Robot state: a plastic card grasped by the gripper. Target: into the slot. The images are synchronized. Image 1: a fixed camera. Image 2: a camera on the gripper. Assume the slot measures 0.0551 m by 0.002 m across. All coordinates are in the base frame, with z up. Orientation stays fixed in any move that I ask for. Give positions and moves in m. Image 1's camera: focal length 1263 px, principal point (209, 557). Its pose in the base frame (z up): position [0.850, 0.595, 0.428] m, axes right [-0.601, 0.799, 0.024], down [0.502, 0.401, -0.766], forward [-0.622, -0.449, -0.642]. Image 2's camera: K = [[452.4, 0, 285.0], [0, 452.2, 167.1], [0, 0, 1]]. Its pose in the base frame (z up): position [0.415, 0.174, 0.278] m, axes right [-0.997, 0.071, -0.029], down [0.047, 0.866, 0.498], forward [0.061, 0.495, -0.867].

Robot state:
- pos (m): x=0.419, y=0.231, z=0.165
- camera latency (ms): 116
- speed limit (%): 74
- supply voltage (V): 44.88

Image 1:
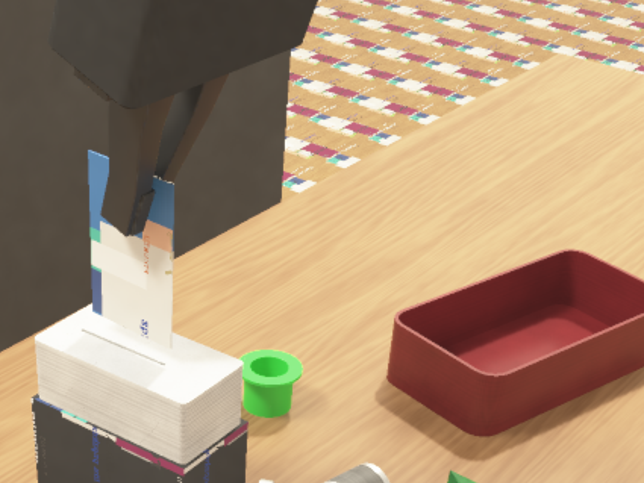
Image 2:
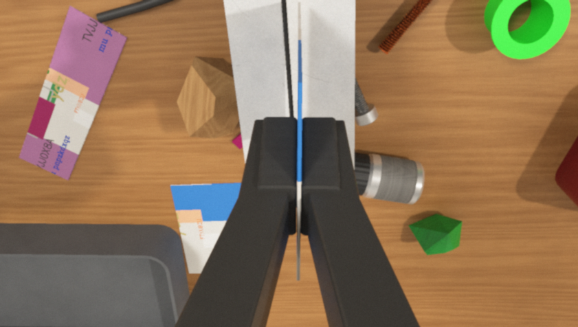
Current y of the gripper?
0.231 m
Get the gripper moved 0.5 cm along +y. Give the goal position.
x=0.419, y=0.236, z=0.165
